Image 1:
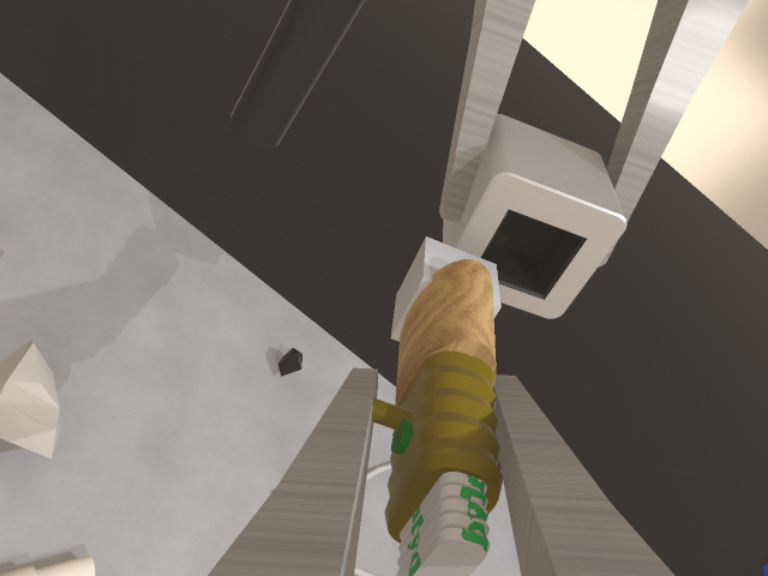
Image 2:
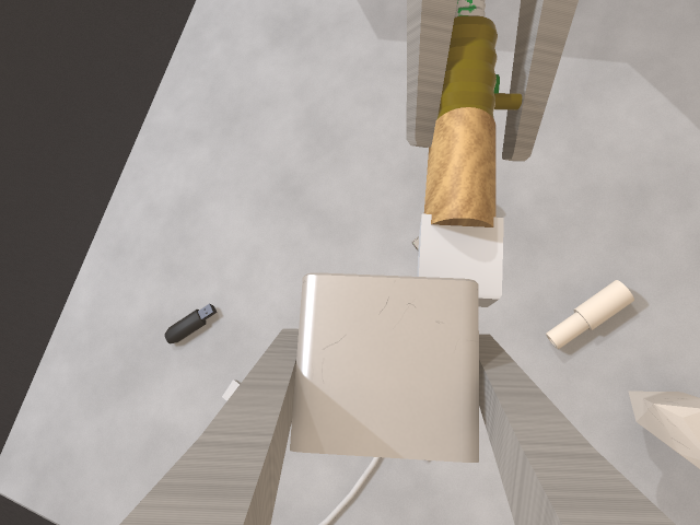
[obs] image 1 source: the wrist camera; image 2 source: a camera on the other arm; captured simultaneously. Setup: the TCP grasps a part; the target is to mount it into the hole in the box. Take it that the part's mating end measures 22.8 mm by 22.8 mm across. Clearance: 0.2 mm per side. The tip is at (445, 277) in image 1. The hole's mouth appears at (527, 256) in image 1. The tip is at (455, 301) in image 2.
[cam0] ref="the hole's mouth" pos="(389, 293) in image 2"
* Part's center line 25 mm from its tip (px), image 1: (444, 328)
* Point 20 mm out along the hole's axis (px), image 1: (533, 299)
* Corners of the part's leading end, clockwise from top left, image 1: (427, 236), (493, 263), (461, 315), (399, 291)
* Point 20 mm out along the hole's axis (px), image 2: (391, 223)
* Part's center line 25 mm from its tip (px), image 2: (458, 218)
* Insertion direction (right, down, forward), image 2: [-0.05, 0.97, -0.24]
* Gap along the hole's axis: 2 mm
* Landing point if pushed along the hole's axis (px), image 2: (455, 307)
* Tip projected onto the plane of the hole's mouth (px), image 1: (445, 274)

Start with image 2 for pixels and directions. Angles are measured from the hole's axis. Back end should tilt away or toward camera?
away

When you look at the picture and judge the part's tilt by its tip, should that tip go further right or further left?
The tip should go further right.

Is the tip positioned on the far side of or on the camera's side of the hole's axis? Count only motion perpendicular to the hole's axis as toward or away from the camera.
Far side

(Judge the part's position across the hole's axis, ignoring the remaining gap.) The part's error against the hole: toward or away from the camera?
Away

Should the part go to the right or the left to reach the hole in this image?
The left

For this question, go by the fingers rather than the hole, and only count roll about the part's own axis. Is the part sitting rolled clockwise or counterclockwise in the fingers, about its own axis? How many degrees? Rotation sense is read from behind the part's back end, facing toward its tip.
21° clockwise
